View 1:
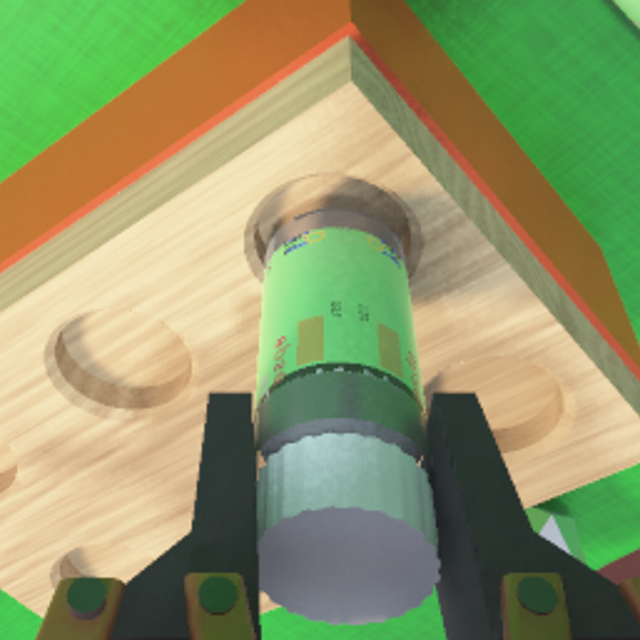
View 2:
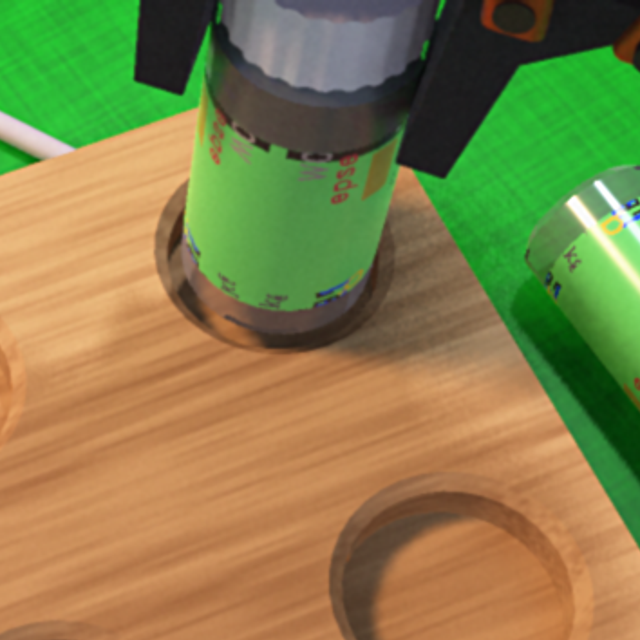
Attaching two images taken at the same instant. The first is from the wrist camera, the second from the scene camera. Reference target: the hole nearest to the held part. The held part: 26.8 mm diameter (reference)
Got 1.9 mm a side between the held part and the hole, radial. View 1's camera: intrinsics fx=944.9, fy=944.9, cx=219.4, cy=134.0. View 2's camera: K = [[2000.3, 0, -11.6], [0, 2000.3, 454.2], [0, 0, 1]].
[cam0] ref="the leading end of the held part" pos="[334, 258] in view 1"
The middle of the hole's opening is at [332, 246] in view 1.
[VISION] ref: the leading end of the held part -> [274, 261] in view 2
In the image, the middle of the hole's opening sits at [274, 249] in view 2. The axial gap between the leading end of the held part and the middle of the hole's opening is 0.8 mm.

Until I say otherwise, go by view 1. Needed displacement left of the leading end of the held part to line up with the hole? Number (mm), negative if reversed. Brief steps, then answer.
Leading end at [334, 258], hole at [332, 246]
Gap along the axis ≈ 0.8 mm
Pushed straight in, it lands at [334, 255]
Its miss has a component of 1.9 px right
Scale that way ≈ 5.18 px/mm
Offset = 1.9 / 5.18 = 0.4 mm
Answer: 0.4

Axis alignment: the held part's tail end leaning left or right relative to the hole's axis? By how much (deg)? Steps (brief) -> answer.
Leading end at [334, 258]
50 mm back along its center line: [341, 466]
If it were straight, that would be at [338, 471]
The difference has a component of 3.0 px right
At about 6.74 px/mm, that's 3.0 / 6.74 = 0.4 mm
Its tail end leans asin(0.4 / 50) = 0° that way
Answer: 0 degrees

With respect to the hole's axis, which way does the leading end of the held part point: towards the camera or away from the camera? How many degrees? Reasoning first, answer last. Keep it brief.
If it were straight, the held part would be seen about 39° from end-on
It's seen about 38° from end-on
Its tail end leans 39 - 38 = 1° towards the camera, so its leading end points away from the camera
Answer: Away, 1 degree

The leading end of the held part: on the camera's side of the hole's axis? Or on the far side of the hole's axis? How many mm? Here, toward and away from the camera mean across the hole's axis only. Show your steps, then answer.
View 1: leading end at [334, 258], hole at [332, 246]
View 2: leading end at [274, 261], hole at [274, 249]
Let g be the gap along the axis, d the offset away from view 1's camera, and s the offset to the right in view 1
s ≈ 0.4 mm
In view 1 it looks 2.3 mm out along the axis: 0.62 g + 0.78 d = 2.3
In view 2 it looks -1.6 mm out along the axis: 0.55 g - 0.84 d - 0.03 s = -1.6
Solving: g = 0.7 mm, d = 2.4 mm
Answer: Far side, 2.4 mm

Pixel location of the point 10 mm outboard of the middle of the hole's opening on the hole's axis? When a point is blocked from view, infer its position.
[332, 280]

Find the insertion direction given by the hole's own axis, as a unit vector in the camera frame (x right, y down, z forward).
[0.09, -0.53, 0.84]

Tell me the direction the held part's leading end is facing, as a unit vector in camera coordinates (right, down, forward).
[0.08, -0.51, 0.86]

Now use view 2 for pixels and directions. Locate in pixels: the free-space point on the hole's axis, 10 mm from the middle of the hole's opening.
[281, 211]

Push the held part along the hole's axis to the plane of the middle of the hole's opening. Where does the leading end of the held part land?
[273, 264]
